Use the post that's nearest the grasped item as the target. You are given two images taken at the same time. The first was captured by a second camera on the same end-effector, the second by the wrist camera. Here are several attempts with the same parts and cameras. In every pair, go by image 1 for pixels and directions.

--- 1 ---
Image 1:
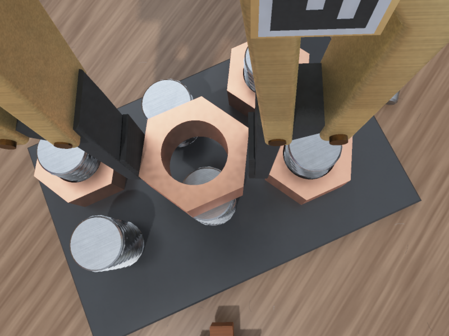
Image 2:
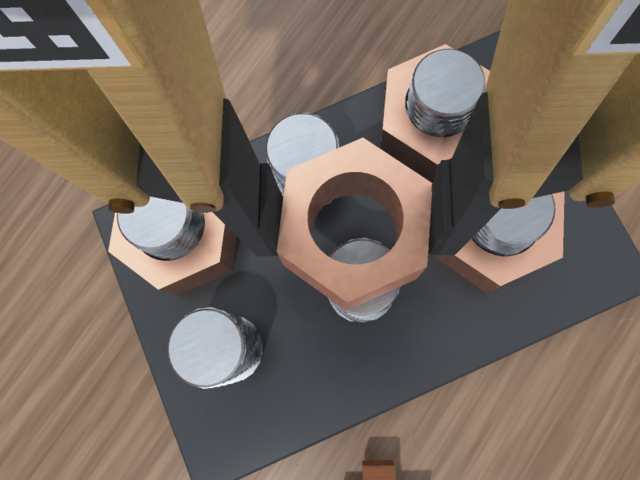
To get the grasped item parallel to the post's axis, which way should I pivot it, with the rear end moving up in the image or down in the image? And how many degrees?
down, 2 degrees
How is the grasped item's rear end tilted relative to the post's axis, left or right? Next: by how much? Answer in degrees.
right, 2 degrees
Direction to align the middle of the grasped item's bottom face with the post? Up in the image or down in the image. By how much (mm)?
down, 11.4 mm
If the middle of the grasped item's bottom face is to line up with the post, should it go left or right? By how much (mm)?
right, 2.4 mm
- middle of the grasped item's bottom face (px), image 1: [199, 164]

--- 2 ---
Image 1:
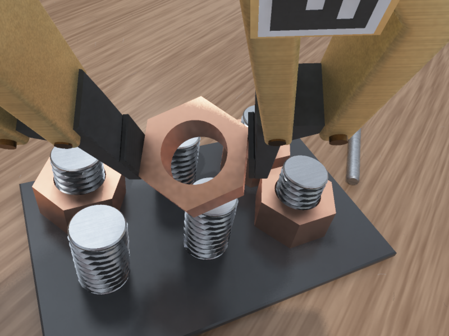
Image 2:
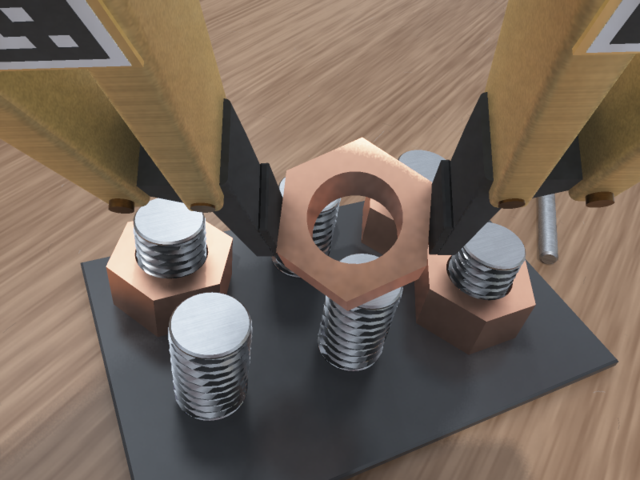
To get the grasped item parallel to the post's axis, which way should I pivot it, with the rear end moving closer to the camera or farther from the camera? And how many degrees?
farther, 33 degrees
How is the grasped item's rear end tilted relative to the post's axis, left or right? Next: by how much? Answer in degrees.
left, 8 degrees
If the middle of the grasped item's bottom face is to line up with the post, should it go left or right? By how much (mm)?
right, 7.1 mm
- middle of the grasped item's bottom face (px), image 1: [200, 165]
